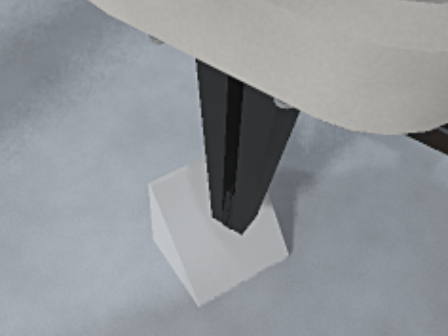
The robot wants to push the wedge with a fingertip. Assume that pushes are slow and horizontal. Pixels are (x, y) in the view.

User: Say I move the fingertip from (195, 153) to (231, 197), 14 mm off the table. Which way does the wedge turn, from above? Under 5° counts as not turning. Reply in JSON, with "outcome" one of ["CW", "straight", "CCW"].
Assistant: {"outcome": "CW"}
